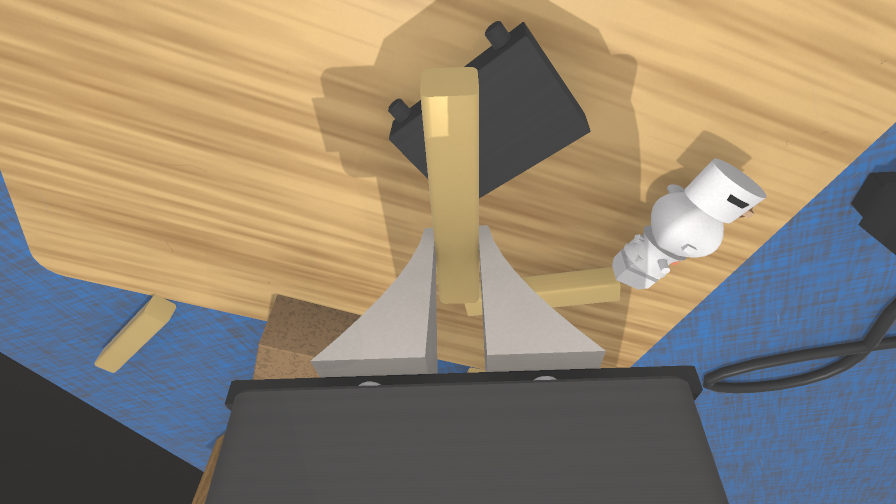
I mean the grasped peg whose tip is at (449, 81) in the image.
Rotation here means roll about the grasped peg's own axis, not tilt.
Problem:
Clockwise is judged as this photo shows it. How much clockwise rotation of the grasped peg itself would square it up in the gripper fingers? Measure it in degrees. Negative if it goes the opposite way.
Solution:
0
